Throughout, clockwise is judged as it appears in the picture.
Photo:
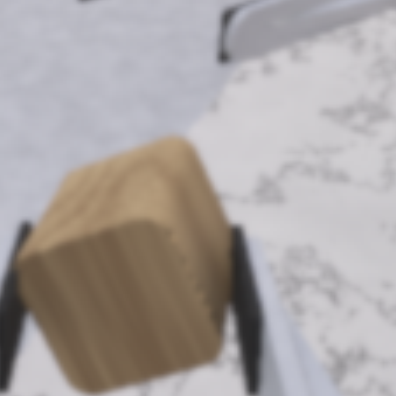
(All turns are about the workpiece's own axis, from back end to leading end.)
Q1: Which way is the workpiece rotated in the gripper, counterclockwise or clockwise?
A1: counterclockwise
